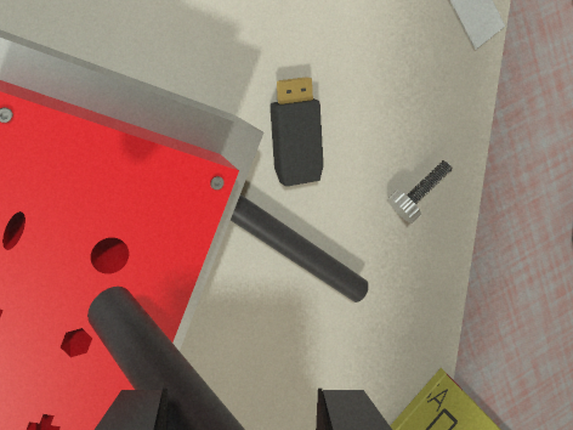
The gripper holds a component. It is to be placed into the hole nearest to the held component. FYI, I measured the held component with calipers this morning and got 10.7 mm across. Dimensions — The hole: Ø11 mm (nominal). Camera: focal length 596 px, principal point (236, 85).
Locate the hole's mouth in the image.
(109, 255)
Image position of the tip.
(110, 308)
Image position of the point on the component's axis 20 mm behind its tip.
(151, 362)
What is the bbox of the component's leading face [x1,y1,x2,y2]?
[87, 286, 132, 330]
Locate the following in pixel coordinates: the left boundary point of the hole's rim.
(90, 260)
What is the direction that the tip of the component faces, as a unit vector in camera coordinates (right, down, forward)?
[-0.57, -0.25, 0.78]
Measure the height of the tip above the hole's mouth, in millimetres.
38.2 mm
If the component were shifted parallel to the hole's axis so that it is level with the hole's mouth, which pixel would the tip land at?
(98, 244)
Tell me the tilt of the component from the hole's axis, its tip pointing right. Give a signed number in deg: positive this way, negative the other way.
-17
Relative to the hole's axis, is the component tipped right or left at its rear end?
right
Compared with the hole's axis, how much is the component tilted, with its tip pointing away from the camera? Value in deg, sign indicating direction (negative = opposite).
-12
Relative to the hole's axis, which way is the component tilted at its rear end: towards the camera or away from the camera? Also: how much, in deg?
away, 12°
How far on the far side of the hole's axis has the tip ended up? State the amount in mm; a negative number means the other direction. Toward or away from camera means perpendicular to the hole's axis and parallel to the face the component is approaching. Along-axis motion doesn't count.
-4.3
